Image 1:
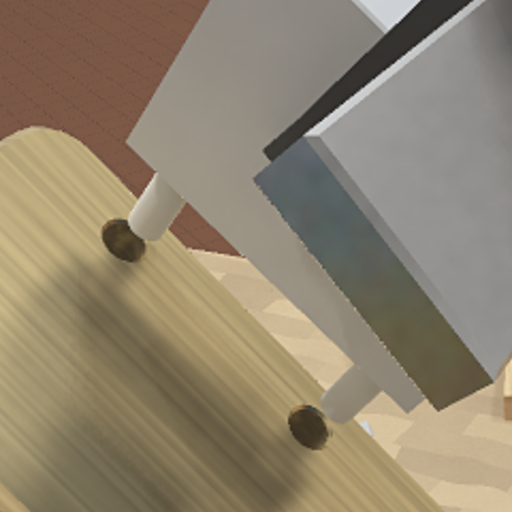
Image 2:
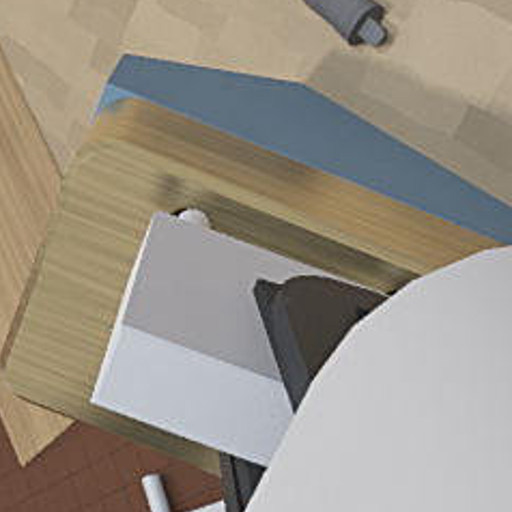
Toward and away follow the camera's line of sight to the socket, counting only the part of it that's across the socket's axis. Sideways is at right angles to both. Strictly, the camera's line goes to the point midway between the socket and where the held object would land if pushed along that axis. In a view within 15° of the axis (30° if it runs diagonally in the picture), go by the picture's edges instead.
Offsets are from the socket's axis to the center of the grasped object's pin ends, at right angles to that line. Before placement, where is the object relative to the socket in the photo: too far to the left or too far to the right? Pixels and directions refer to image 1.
It's too far to the right.

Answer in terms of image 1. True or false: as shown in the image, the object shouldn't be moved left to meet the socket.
False

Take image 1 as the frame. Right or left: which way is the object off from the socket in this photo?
It's off to the right.

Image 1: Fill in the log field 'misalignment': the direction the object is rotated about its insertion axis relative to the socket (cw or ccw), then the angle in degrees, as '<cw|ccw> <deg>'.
ccw 2

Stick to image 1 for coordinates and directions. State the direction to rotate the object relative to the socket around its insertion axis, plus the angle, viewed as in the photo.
clockwise, 2°

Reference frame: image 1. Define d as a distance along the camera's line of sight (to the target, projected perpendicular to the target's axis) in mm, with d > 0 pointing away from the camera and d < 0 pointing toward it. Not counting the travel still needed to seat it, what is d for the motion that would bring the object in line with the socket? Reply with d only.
-2.4
